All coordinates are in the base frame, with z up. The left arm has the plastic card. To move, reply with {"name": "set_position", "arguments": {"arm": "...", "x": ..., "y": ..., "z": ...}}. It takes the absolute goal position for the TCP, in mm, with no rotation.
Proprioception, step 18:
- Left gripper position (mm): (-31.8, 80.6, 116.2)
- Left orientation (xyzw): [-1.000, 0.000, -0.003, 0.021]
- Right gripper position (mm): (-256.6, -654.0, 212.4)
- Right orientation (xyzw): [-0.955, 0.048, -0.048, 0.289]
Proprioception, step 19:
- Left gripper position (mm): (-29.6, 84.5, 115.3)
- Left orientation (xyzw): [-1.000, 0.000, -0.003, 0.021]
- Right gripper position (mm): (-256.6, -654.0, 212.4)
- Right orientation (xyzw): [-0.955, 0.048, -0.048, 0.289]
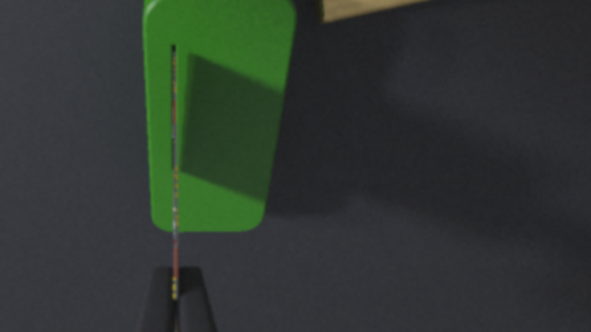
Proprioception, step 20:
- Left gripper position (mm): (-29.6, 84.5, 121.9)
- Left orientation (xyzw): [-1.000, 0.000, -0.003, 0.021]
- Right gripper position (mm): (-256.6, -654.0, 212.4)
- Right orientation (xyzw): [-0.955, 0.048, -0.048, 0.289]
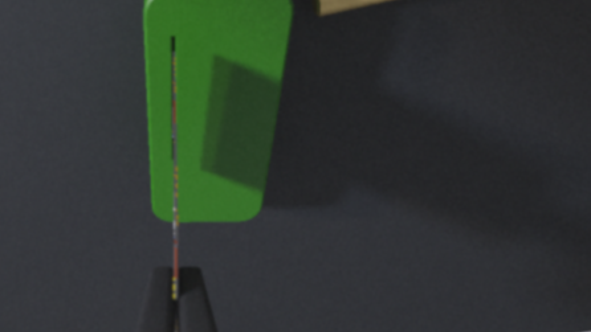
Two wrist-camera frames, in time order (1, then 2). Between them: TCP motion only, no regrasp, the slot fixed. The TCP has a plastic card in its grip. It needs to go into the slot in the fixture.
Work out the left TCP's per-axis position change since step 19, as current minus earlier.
(0.0, 0.0, 6.6)
